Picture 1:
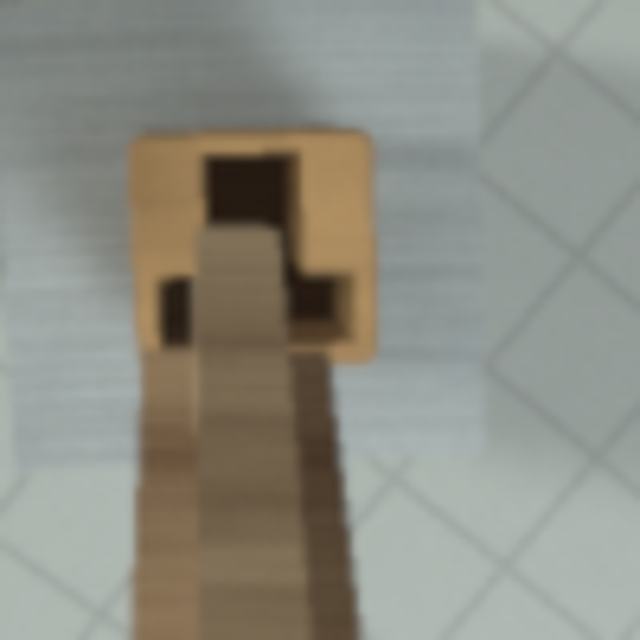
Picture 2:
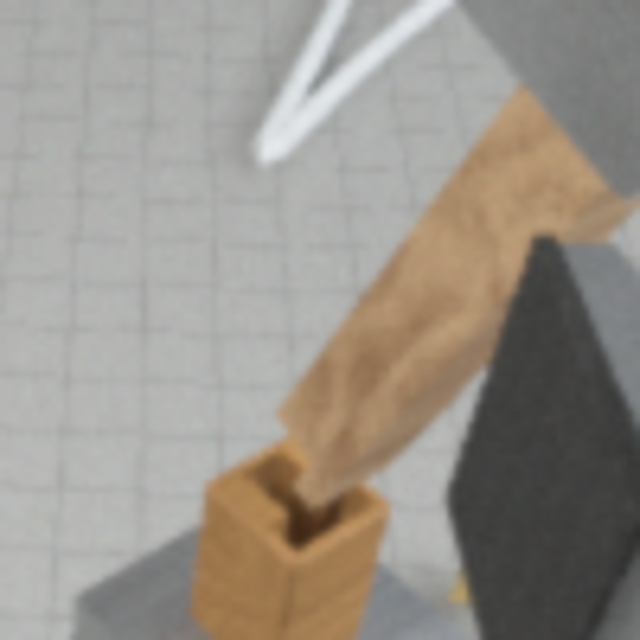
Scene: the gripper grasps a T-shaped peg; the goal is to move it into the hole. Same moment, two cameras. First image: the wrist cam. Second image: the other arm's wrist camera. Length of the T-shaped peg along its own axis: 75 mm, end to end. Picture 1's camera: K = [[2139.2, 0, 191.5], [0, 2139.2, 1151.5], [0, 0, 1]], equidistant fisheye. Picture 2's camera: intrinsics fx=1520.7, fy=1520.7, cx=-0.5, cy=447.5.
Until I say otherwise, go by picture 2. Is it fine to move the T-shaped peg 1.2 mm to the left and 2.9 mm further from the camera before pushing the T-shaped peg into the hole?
Not yet. Swing the T-shaped peg's tail end 15° to the left and 14° further from the camera, pivoting on its tip. Roll it 2° anticlockwise, as seen from its tail end. Then make that move, and push it straight in.
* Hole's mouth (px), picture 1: [254, 249]
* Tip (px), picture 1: [236, 311]
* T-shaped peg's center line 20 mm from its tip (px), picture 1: [243, 497]
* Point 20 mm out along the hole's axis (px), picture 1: [270, 274]
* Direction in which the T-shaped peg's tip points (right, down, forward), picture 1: [0.00, -0.75, 0.66]
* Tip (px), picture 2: [320, 447]
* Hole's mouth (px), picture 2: [298, 493]
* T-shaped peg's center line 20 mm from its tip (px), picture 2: [402, 348]
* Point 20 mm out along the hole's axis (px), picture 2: [325, 352]
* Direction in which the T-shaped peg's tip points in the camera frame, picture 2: [-0.18, 0.43, 0.88]
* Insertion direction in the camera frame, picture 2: [0.01, 0.69, 0.72]
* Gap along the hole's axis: 10.2 mm
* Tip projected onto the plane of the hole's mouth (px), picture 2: [306, 515]
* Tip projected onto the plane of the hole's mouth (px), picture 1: [231, 296]
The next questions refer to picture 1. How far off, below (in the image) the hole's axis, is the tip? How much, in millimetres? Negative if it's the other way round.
2.8
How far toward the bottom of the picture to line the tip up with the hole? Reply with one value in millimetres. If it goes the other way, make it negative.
-2.8
